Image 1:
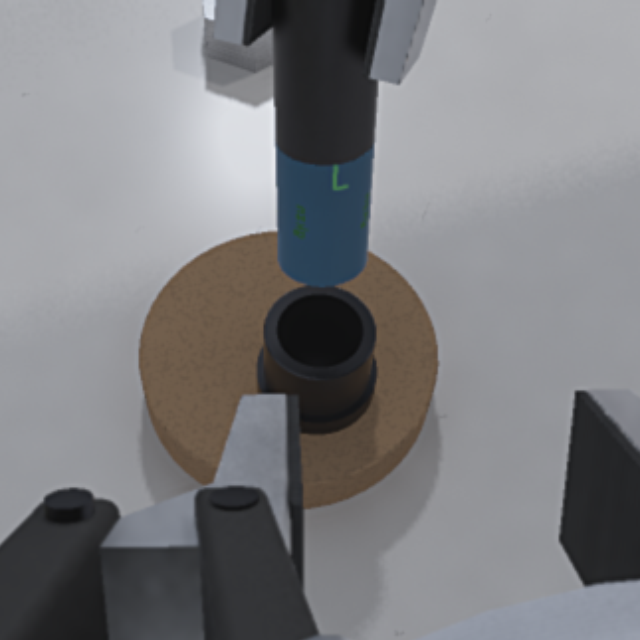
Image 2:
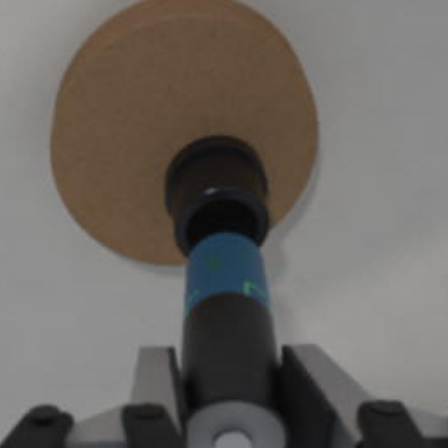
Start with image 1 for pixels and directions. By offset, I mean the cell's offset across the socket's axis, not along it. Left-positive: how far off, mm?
1 mm

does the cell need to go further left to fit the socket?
no

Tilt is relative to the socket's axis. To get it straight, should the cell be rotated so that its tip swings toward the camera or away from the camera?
Away from the camera

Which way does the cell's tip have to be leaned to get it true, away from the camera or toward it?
Away

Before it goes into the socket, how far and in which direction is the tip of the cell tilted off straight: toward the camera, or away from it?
13° toward the camera

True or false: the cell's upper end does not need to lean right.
false

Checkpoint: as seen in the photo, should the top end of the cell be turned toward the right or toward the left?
right

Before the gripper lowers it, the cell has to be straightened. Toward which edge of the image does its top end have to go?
Right

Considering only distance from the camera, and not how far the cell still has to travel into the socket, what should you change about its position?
Move it closer to the camera

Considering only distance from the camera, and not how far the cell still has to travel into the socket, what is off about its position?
It is too far from the camera
